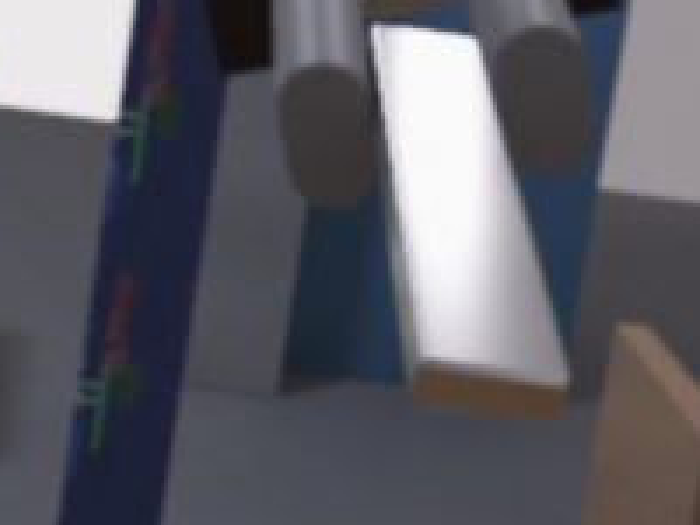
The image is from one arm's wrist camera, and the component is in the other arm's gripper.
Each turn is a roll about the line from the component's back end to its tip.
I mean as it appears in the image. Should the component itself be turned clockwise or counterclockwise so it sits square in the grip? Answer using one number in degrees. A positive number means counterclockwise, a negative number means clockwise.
20
